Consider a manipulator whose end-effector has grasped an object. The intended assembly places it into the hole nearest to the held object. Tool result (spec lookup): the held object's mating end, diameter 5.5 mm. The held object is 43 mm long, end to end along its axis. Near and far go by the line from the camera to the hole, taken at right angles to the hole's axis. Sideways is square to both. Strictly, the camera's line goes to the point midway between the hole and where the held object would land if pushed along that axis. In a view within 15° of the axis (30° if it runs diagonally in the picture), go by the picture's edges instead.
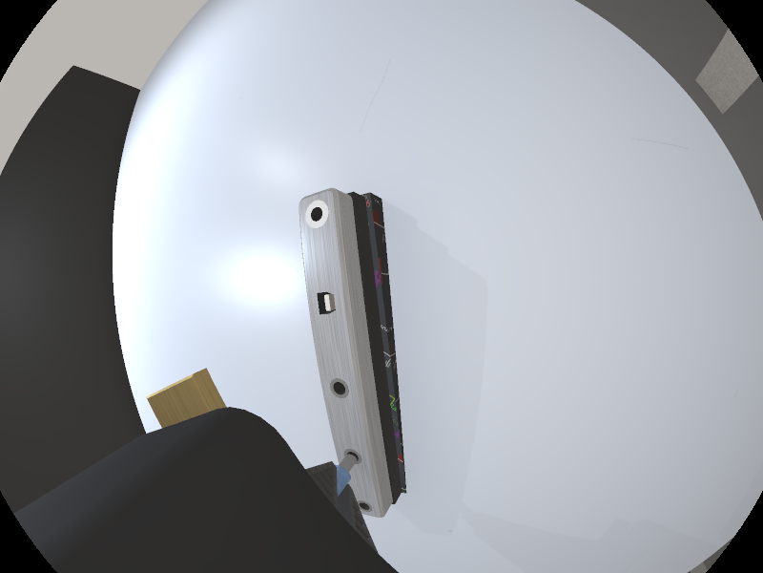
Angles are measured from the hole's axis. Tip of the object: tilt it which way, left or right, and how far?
3° to the right
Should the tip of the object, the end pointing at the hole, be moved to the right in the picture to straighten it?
Yes
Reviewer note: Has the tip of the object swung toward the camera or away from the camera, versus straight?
The tip has swung 6° toward the camera.
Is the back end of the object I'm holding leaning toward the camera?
No.
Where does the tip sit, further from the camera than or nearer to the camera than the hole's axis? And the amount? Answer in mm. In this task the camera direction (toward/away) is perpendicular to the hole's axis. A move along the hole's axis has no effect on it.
0.2 mm further
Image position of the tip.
(352, 457)
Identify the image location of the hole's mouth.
(352, 456)
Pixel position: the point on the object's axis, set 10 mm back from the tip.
(341, 471)
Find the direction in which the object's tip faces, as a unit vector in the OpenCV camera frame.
[0.39, -0.18, 0.90]
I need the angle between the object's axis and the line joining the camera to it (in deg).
55
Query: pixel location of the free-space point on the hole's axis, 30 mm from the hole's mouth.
(315, 497)
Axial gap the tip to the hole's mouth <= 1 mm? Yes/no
yes
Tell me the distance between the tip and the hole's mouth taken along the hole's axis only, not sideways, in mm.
0.4
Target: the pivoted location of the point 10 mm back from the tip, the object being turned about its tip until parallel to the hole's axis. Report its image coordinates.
(341, 469)
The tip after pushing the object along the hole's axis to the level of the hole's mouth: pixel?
(352, 456)
